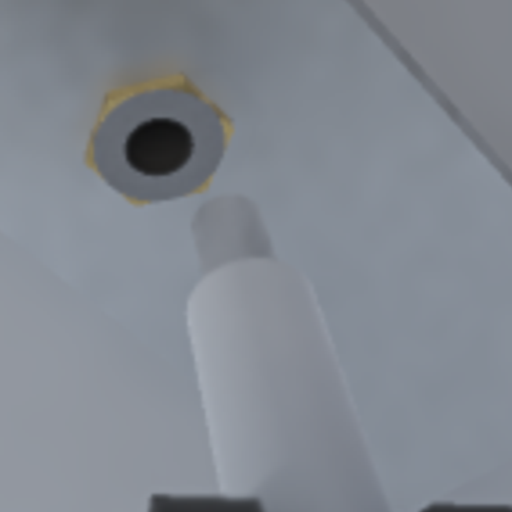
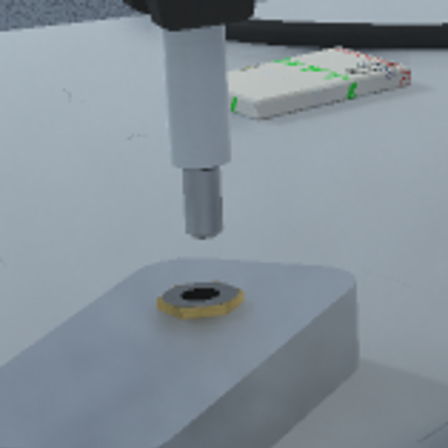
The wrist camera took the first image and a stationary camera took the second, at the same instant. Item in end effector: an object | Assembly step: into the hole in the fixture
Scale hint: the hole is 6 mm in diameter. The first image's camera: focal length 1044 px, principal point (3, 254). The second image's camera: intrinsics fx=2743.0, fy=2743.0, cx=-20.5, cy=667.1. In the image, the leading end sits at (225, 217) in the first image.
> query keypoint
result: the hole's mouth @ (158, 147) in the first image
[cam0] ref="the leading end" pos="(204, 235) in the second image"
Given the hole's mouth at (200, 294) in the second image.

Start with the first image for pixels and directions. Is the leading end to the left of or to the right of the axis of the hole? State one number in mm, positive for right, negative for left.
3.9
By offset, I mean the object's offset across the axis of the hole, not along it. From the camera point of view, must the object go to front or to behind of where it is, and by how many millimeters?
To front, 1.3 mm
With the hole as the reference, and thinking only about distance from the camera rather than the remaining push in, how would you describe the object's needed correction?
Closer to the camera
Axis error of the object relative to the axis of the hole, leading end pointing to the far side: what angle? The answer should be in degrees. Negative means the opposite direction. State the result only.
0
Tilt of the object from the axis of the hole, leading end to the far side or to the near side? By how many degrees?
0°
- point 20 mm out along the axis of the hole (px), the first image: (188, 295)
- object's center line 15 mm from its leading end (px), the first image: (260, 346)
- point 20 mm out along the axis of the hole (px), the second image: (191, 162)
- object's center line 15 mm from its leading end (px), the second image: (199, 133)
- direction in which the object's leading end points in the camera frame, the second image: [0.09, 0.90, 0.43]
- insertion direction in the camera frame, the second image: [0.09, 0.90, 0.43]
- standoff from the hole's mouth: 10.2 mm
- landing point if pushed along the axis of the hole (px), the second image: (208, 302)
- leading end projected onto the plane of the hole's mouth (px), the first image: (207, 148)
